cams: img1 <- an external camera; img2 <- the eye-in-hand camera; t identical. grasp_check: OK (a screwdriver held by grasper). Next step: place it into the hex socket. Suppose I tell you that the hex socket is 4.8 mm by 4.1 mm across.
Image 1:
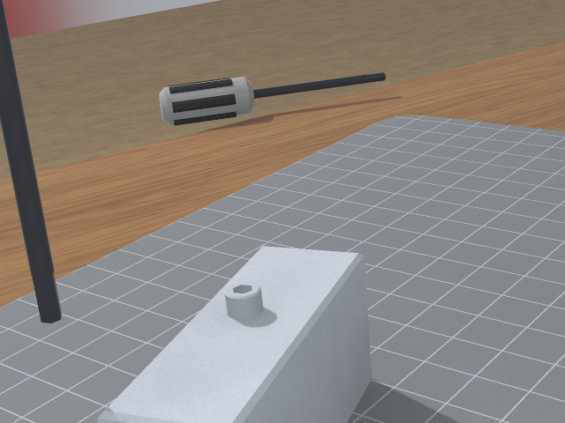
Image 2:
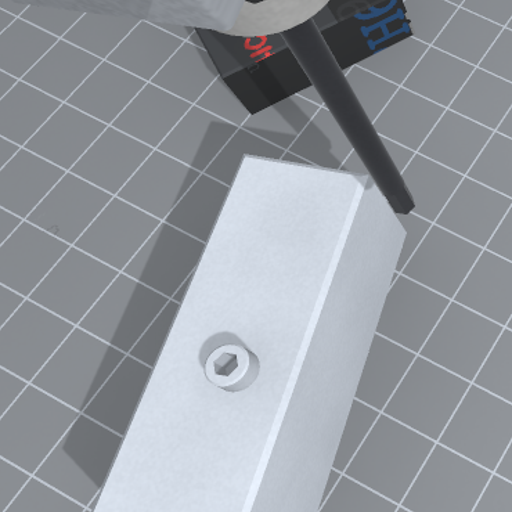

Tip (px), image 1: (51, 319)
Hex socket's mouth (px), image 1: (242, 289)
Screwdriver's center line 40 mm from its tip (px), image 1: (13, 124)
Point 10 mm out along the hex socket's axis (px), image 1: (237, 247)
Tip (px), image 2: (404, 205)
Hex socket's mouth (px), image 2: (225, 364)
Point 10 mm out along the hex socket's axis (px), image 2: (201, 351)
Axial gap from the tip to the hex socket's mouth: 7.4 mm
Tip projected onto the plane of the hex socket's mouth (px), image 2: (412, 219)
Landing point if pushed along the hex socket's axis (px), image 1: (58, 352)
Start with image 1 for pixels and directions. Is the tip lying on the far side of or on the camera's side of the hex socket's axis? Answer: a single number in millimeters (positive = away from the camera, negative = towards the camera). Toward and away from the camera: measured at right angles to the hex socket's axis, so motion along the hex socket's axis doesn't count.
-15.5
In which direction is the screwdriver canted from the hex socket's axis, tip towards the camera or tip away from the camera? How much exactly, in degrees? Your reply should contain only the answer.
0 degrees
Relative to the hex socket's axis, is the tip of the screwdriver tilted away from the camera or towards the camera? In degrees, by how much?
0 degrees
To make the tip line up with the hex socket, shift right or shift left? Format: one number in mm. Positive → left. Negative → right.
-39.7
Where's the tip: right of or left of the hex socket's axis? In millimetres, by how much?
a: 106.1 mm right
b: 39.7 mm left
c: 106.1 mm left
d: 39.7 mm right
b
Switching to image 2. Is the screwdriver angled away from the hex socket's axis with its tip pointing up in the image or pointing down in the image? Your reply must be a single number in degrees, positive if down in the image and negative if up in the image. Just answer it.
0
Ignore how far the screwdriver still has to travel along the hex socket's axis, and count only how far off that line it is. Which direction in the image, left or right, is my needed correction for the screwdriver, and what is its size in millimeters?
Left, 30.6 mm
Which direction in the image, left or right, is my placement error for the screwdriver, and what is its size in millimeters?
Right, 30.6 mm
